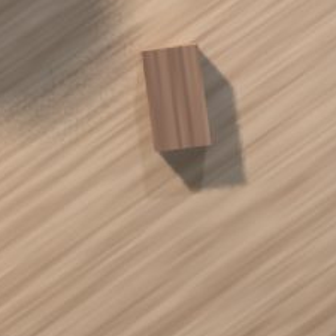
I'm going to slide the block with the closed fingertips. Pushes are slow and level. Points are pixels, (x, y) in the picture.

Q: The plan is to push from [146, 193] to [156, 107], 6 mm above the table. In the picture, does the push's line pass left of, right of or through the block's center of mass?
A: Left of it

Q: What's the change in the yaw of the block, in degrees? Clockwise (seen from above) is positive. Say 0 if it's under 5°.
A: 29
